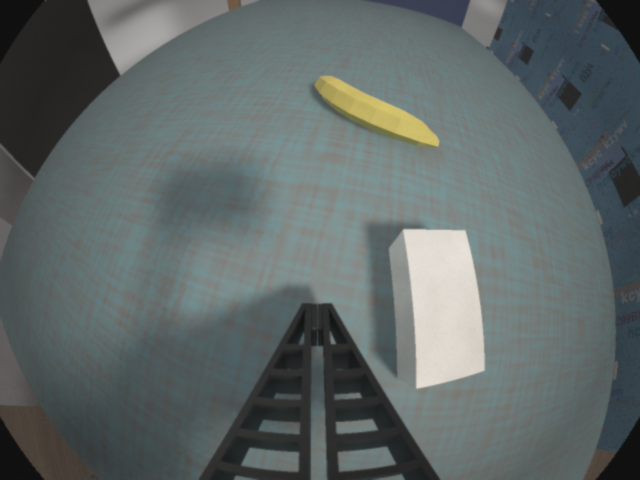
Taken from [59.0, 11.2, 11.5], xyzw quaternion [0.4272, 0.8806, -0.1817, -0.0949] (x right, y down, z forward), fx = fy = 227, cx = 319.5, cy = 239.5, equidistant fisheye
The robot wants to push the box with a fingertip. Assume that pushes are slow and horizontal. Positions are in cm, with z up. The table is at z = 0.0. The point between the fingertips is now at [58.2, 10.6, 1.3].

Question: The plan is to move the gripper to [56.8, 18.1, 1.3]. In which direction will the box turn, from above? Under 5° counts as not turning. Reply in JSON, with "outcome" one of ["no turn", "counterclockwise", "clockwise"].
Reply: {"outcome": "counterclockwise"}
